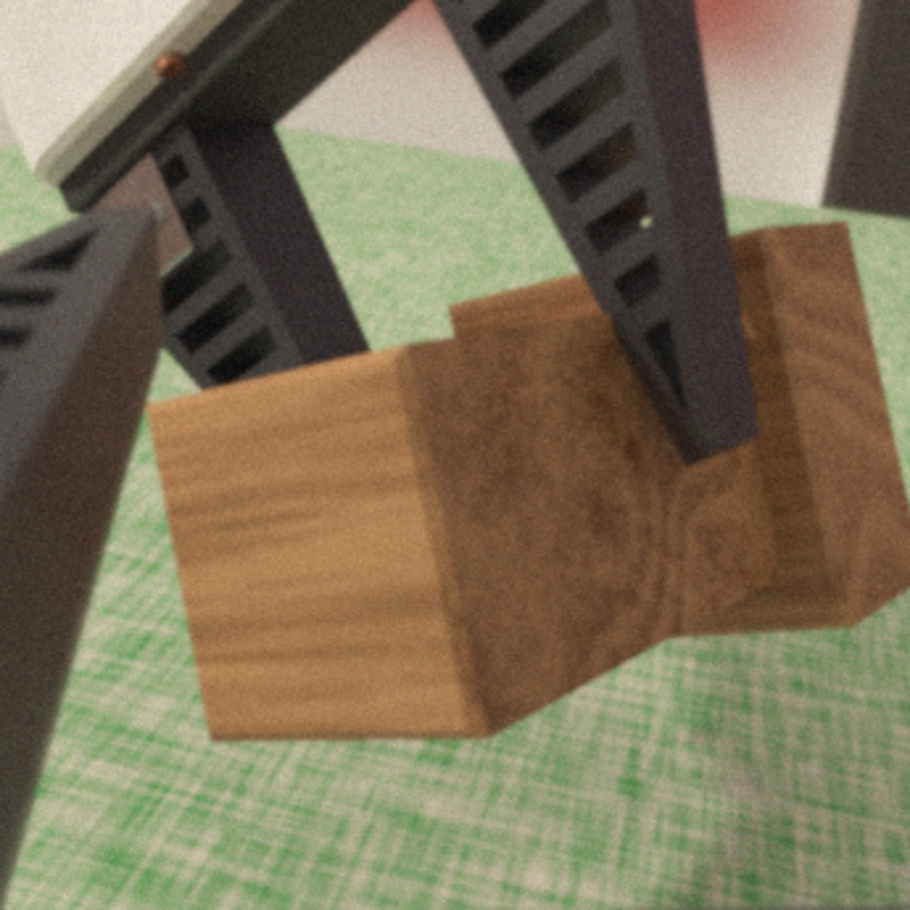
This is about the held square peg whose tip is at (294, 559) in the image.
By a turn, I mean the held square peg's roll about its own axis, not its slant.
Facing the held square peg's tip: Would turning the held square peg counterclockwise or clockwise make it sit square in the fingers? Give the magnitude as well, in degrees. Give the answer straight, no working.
17° counterclockwise
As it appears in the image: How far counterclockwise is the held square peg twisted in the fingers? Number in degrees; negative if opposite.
-17
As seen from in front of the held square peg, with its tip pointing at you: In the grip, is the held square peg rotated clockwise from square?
Yes
